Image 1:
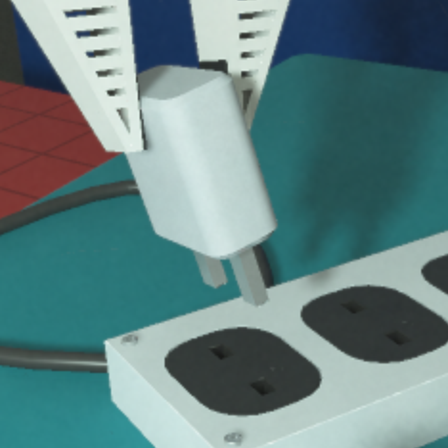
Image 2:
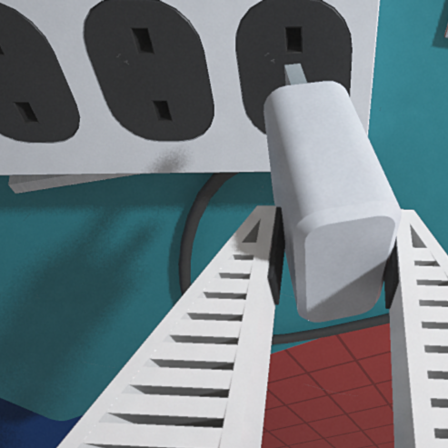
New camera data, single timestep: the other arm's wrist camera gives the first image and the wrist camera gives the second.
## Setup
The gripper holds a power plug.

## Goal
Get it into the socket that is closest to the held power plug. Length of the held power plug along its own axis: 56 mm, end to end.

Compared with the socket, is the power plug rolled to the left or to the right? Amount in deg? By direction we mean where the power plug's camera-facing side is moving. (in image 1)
right, 1 degree

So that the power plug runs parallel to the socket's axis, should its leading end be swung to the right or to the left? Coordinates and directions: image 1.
left

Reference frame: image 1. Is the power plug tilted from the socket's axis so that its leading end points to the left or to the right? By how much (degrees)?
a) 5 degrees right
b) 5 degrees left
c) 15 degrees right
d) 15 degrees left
c

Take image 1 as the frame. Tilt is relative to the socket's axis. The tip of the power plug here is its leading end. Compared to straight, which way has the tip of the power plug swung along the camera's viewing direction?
Toward the camera

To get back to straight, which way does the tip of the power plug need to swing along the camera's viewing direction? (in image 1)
Away from the camera

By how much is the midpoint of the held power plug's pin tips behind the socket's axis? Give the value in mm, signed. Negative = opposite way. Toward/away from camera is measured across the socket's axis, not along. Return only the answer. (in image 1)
0.8

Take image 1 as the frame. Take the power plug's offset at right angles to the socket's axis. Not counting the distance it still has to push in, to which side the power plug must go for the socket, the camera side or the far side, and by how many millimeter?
To the camera side, 0.8 mm.
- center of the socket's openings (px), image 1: (241, 368)
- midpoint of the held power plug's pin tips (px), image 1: (236, 292)
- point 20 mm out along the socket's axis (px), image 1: (239, 303)
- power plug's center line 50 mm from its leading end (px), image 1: (172, 108)
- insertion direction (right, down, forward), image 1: [0.03, 0.80, 0.59]
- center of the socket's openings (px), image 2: (295, 77)
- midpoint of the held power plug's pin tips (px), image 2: (294, 111)
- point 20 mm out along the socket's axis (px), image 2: (293, 103)
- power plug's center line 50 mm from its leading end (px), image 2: (337, 252)
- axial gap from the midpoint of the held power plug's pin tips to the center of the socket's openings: 22.8 mm
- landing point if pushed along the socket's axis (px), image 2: (295, 80)
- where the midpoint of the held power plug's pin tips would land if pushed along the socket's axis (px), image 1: (239, 366)
